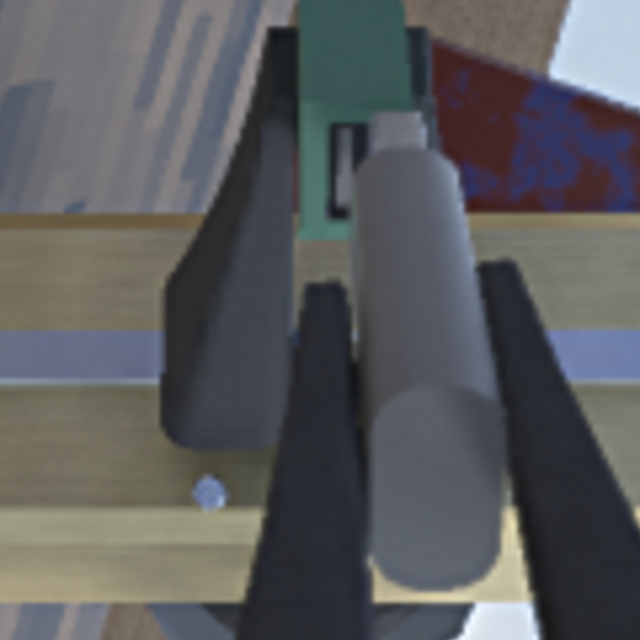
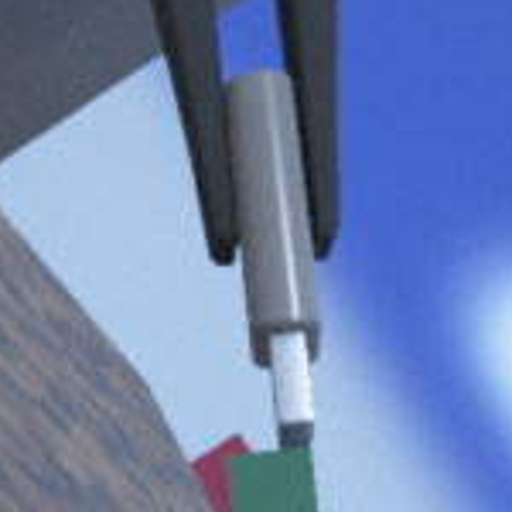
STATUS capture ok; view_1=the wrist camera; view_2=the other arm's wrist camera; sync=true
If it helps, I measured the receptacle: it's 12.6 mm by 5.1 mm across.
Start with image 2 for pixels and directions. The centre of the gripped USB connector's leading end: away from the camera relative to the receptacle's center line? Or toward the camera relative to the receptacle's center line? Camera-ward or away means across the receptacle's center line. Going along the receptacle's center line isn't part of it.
Away
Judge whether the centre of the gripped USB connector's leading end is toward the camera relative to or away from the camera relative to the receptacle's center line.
Away
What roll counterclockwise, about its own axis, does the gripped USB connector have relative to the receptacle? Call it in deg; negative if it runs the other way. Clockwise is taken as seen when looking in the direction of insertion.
1
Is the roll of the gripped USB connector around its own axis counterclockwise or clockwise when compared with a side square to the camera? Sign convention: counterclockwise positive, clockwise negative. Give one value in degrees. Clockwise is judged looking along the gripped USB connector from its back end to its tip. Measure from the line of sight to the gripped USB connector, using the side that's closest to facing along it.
2
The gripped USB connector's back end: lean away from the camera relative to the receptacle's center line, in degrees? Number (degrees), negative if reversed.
15
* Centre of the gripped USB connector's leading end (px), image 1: [395, 168]
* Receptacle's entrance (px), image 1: [354, 172]
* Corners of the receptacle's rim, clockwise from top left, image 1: [328, 121], [384, 121], [379, 221], [326, 221]
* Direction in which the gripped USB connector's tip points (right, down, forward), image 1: [0.00, -0.39, 0.92]
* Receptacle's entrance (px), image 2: [268, 451]
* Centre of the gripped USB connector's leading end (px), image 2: [296, 436]
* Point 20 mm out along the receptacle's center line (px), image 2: [252, 294]
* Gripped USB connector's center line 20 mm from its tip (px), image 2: [279, 291]
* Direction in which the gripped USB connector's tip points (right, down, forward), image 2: [0.08, 0.94, -0.32]
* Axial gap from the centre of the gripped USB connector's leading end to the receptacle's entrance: 0.0016 m
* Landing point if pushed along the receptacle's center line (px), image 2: [297, 449]
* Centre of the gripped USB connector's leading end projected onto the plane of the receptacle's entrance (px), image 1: [394, 156]
